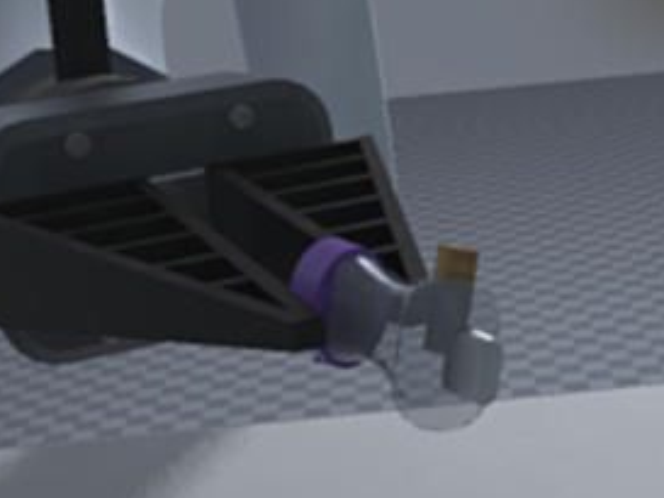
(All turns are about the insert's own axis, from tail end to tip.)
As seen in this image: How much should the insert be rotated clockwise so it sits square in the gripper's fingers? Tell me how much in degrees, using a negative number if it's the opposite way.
-17
